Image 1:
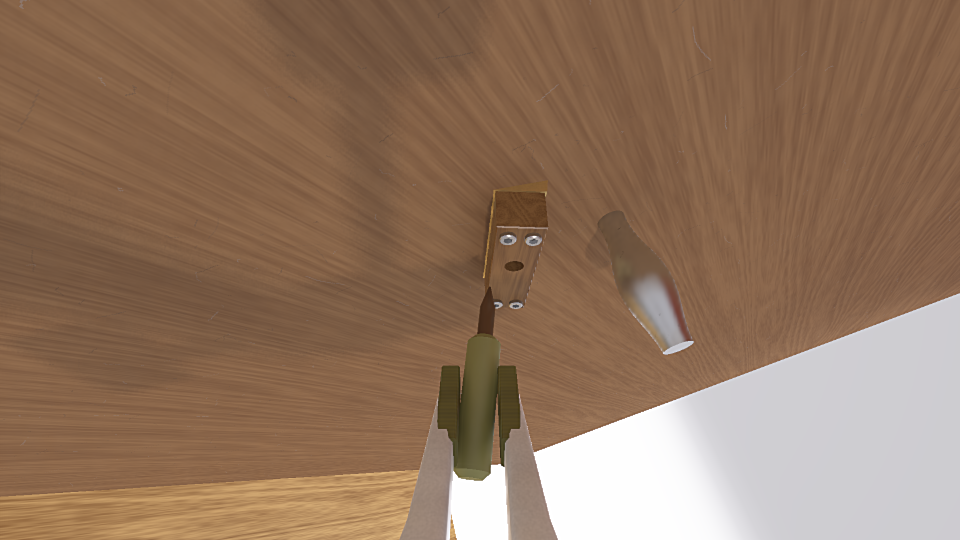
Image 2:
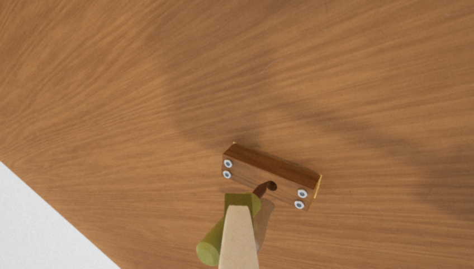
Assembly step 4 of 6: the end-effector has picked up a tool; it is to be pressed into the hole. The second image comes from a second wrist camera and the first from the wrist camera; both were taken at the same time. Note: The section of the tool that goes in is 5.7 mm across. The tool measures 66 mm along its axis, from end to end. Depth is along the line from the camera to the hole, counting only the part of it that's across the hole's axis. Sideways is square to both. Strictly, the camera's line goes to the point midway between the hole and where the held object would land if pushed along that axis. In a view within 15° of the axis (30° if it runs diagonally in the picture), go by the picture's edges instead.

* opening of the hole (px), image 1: (514, 266)
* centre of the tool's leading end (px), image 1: (489, 287)
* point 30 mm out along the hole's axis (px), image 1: (517, 338)
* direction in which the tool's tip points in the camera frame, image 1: [0.10, -0.85, 0.52]
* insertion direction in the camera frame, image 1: [0.00, -0.85, 0.53]
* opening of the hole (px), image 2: (271, 185)
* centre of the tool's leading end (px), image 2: (267, 182)
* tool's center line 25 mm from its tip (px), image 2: (248, 204)
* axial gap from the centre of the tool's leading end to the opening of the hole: 9.4 mm
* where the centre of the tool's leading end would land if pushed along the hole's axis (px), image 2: (273, 173)
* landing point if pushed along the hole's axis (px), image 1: (489, 266)

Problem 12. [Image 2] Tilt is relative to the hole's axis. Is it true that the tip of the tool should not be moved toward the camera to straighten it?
No

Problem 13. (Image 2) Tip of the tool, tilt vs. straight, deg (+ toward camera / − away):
-5°

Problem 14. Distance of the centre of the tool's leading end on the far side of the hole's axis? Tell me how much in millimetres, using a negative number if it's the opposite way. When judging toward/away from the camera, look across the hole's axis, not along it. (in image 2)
-9.1

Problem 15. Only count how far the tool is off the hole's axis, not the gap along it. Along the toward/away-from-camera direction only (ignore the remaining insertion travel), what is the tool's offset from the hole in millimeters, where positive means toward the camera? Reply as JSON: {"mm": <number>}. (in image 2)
{"mm": 9.1}

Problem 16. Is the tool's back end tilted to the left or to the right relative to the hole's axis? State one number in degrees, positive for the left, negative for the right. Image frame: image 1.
+6

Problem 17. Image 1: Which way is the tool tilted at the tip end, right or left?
Right
